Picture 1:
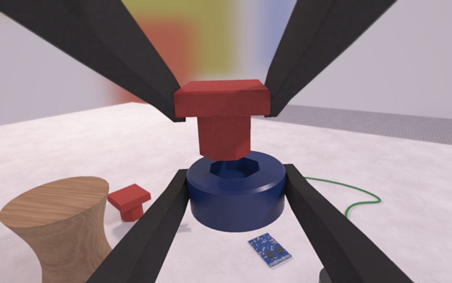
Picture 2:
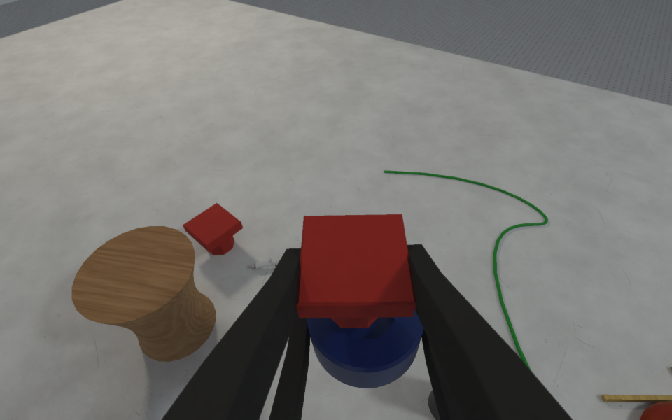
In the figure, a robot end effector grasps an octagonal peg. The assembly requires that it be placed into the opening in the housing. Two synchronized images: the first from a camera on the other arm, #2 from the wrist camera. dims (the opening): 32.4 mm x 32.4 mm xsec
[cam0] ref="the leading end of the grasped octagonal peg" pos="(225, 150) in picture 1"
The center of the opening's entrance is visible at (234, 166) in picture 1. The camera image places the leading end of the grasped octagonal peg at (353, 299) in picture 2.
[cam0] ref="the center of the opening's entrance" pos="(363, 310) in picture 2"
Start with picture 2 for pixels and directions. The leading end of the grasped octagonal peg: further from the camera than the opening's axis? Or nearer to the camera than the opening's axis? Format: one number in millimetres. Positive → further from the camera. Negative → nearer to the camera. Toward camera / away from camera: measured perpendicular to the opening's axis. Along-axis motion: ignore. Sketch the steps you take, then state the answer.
Picture 2: leading end at (353, 299), opening at (363, 310)
Picture 1: leading end at (225, 150), opening at (234, 166)
Let g be the gap along the axis, d the offset away from picture 2's camera, and s the offset to the right in picture 2
s ≈ -5.5 mm
In picture 2 it looks 5.7 mm out along the axis: 0.46 g + 0.89 d + 0.03 s = 5.7
In picture 1 it looks 11.0 mm out along the axis: 0.9 g + 0.43 d - 0.01 s = 11.0
Solving: g = 12.0 mm, d = 0.4 mm
Final answer: 0.4
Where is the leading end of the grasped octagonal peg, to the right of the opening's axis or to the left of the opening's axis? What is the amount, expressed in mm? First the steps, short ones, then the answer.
Leading end at (353, 299), opening at (363, 310)
Gap along the axis ≈ 12.0 mm
Pushed straight in, it lands at (354, 310)
Its miss has a component of 9.9 px to the left
Scale that way ≈ 1.8 px/mm
Offset = 9.9 / 1.8 = 5.5 mm
Final answer: left, 5.5 mm
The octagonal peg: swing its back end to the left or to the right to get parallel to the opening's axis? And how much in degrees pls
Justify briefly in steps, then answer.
Leading end at (353, 299)
30 mm back along its center line: (354, 268)
If it were straight, that would be at (352, 267)
The difference has a component of 2.0 px to the right
At about 2.14 px/mm, that's 2.0 / 2.14 = 0.9 mm
Its back end leans asin(0.9 / 30) = 2° that way, so its leading end points to the left
Final answer: left, 2°
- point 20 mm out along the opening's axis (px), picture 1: (233, 138)
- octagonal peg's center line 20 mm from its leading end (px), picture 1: (224, 120)
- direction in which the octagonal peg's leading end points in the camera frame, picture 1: [0.03, 0.93, 0.37]
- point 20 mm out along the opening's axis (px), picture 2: (363, 292)
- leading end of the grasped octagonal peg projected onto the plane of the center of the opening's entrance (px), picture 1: (226, 166)
